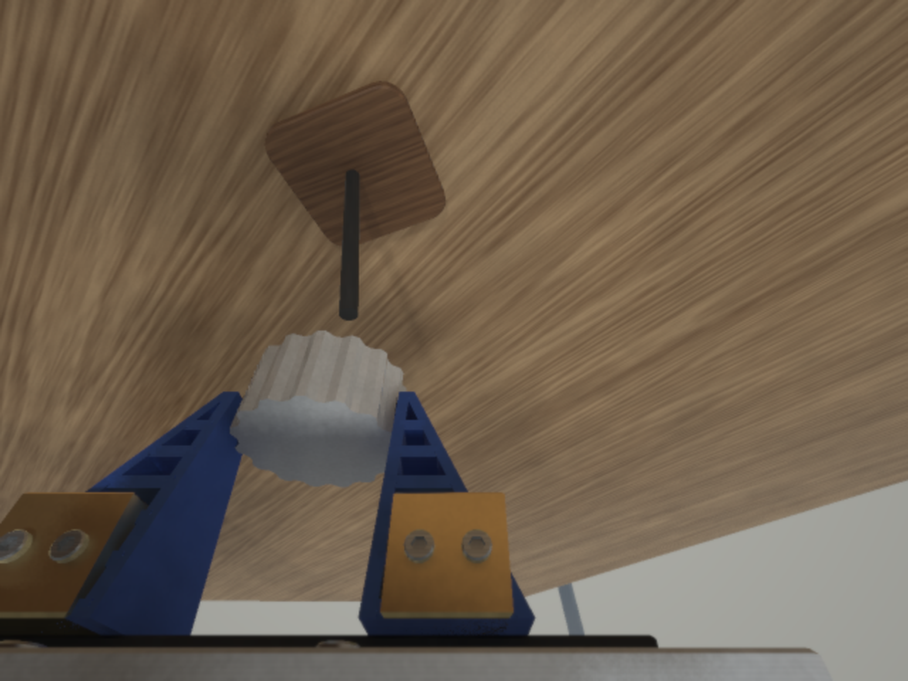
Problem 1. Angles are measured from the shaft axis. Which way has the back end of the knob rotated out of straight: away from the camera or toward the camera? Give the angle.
Toward the camera, 5.5°
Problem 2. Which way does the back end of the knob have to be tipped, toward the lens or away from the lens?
Away from the lens
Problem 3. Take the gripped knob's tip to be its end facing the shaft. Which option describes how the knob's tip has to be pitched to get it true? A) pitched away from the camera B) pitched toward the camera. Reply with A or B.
B
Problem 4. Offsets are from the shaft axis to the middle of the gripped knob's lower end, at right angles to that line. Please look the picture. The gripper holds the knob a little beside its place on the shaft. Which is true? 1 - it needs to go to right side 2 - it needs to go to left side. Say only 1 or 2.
1
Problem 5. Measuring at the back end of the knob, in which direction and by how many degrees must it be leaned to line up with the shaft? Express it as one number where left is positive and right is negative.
-9.1°
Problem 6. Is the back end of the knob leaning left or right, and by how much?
Left, 9.1°
